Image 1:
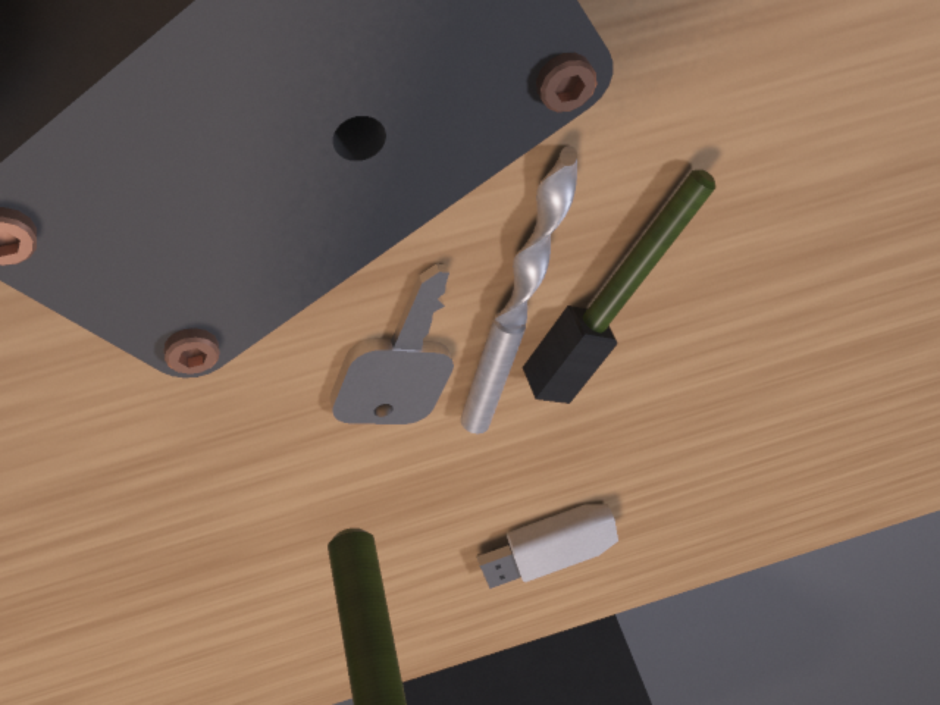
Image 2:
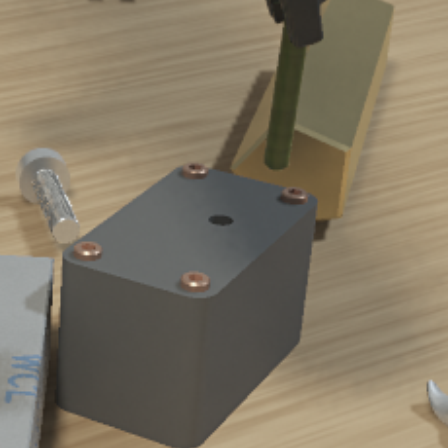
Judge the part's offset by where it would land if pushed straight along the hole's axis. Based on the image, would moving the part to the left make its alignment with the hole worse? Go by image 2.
No
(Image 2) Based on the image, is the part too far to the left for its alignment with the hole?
No
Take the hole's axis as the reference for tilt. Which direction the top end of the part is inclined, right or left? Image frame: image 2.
It is inclined to the right.
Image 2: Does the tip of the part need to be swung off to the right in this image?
Yes.
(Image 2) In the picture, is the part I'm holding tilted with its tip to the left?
Yes
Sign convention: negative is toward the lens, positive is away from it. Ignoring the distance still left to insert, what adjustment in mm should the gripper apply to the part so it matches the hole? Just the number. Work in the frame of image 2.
31.2
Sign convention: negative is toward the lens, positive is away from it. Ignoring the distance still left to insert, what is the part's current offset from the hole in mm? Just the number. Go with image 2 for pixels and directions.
-31.2
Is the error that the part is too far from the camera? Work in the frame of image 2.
No
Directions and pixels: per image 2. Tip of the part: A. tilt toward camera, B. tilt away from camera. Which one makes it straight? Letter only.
A
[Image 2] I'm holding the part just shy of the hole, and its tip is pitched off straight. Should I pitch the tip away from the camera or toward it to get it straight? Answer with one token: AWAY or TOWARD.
TOWARD
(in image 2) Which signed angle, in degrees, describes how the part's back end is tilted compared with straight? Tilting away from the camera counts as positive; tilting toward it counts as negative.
-7°
